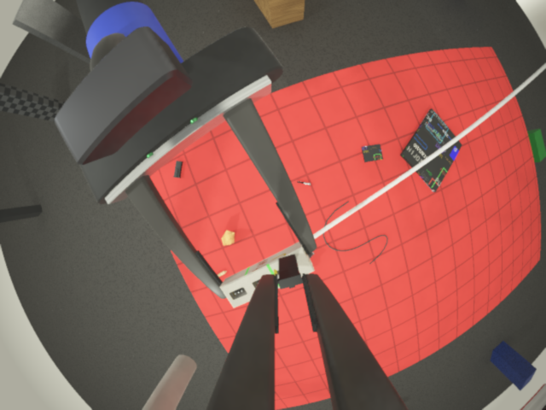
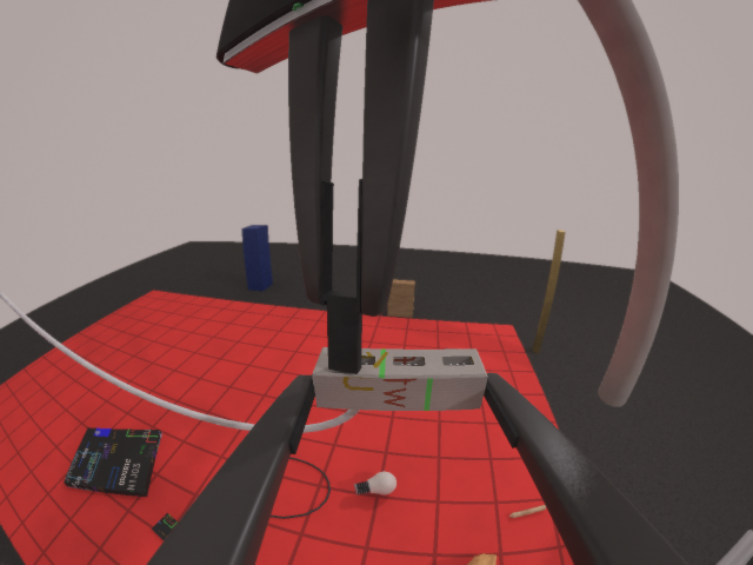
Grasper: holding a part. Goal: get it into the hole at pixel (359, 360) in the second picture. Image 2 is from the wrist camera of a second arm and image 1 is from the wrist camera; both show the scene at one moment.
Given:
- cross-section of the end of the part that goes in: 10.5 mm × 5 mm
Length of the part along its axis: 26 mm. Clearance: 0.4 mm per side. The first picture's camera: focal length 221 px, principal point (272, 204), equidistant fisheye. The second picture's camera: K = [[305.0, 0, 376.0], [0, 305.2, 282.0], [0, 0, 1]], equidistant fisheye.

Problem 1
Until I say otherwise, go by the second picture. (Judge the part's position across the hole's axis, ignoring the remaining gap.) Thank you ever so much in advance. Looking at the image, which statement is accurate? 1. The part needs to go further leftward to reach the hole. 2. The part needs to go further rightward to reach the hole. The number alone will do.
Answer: 2
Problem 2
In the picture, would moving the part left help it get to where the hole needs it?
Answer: No
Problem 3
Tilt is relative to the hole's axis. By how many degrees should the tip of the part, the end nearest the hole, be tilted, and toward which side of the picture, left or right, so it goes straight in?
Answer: 3° to the right
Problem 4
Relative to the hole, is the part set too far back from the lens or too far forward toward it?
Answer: Too far forward toward the lens, 5.8 mm.
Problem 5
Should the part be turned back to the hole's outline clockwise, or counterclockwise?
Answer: counterclockwise
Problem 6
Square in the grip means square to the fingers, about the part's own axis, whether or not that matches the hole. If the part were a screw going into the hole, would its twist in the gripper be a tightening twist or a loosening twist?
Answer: It would be a loosening twist of 17 degrees.
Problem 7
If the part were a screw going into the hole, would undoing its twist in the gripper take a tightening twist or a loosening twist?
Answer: It would take a tightening twist of 17 degrees.
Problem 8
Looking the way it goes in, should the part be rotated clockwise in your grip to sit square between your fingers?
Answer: Yes
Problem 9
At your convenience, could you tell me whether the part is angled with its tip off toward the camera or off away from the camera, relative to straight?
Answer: Toward
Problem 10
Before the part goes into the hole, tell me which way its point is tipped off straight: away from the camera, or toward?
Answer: Toward
